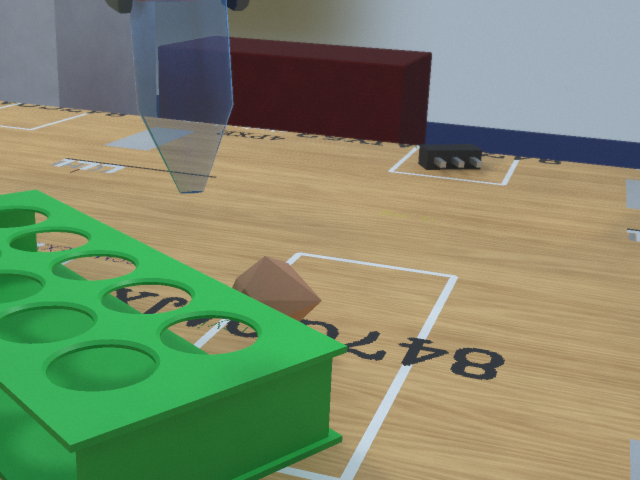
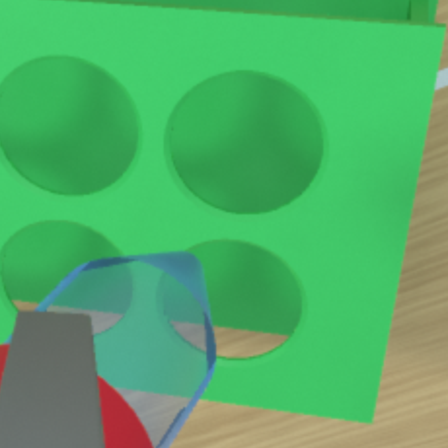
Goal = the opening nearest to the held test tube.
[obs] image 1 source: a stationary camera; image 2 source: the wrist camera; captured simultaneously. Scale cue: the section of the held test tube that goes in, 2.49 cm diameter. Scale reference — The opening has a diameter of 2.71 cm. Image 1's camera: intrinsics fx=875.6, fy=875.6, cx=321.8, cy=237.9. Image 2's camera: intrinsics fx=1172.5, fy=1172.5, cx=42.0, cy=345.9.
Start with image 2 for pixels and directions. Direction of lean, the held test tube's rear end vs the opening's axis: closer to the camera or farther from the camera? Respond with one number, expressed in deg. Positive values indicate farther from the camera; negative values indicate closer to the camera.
-1
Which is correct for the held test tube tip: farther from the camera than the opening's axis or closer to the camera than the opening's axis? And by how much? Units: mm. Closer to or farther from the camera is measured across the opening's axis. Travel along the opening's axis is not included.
3.3 mm farther
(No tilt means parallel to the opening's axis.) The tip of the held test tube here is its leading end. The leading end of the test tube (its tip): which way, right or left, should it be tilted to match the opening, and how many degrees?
Left, 11°
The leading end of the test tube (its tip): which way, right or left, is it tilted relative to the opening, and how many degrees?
Right, 11°
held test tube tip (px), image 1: (191, 192)
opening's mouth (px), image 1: (209, 331)
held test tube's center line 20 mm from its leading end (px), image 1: (186, 116)
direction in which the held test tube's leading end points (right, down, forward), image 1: [0.05, 0.99, 0.15]
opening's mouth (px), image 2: (244, 149)
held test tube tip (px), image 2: (184, 269)
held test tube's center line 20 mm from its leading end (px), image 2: (136, 330)
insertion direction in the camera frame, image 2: [0.25, -0.55, 0.79]
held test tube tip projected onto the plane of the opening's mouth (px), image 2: (218, 159)
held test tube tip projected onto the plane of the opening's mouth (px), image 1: (192, 328)
